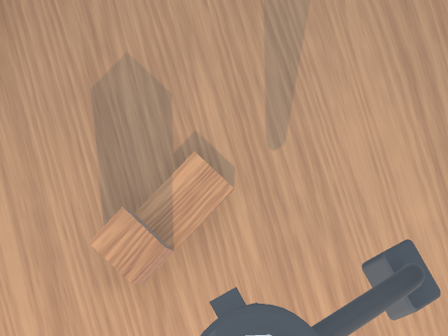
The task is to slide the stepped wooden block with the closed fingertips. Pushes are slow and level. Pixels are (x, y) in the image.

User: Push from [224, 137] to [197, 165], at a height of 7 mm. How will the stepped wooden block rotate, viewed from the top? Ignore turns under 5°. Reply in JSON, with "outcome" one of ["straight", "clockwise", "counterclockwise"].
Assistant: {"outcome": "straight"}
